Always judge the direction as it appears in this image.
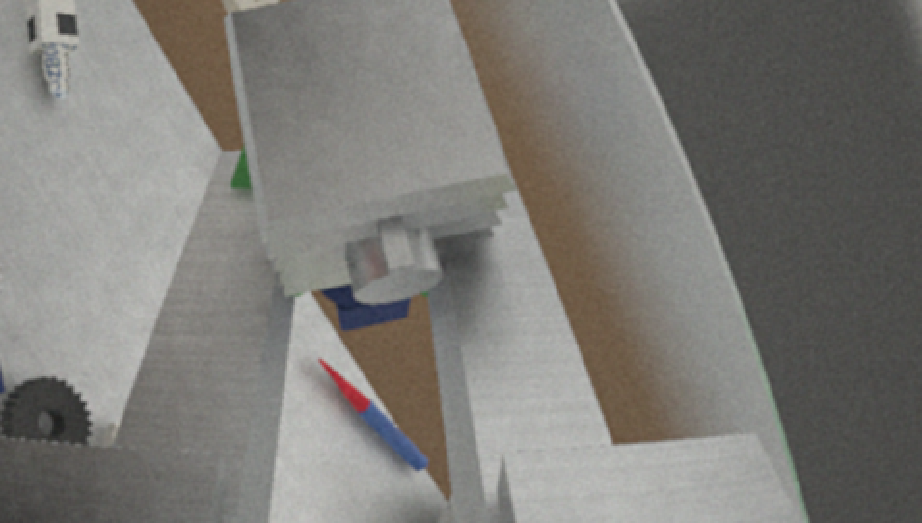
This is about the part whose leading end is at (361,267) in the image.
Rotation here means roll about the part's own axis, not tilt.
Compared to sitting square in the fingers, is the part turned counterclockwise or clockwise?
Counterclockwise

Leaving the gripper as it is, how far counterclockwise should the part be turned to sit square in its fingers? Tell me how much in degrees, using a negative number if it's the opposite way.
-12.5
